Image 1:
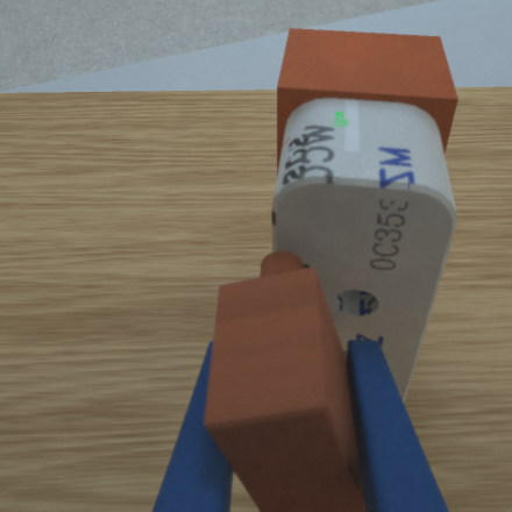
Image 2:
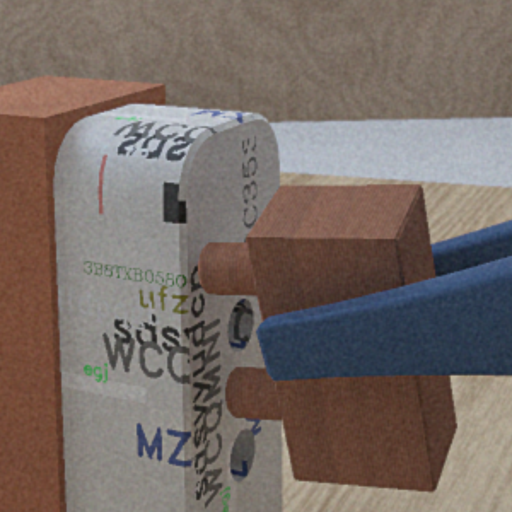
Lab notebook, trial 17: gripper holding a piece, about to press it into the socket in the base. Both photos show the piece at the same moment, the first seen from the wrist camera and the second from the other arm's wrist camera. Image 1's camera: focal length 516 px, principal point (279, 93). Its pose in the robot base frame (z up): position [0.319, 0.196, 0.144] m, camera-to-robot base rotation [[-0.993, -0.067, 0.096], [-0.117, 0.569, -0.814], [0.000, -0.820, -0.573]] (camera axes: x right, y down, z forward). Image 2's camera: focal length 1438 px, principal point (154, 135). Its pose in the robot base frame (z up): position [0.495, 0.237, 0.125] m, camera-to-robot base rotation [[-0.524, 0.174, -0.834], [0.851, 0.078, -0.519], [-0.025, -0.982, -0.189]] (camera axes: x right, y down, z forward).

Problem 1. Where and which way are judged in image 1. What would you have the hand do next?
Swing the piece's rear end 7 degrees left and 4 degrees farther from the camera, pivoting on its leading end. Roll it 15 degrees clockwise, as seen from its rear end. Shift the piece 11.0 mm right and 13.7 mm farther from the camera. Then push it straight in.
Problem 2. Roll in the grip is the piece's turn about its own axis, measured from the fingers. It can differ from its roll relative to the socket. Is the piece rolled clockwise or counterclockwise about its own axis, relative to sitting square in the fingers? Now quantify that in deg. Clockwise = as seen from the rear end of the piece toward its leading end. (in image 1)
counterclockwise, 15 degrees
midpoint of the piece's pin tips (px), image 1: (296, 300)
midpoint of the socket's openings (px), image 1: (352, 333)
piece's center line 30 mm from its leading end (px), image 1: (304, 489)
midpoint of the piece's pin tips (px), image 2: (220, 331)
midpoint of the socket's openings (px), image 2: (241, 390)
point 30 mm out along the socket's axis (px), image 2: (427, 426)
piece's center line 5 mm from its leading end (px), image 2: (252, 332)
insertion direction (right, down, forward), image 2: [-0.85, -0.08, 0.52]
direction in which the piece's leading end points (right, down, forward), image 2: [-0.91, 0.02, 0.42]
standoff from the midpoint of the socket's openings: 2.8 mm
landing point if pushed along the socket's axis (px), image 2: (203, 328)
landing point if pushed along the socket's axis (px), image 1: (297, 287)
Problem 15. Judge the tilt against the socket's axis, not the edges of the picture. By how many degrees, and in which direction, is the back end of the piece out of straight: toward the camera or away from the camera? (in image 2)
5°, away from the camera
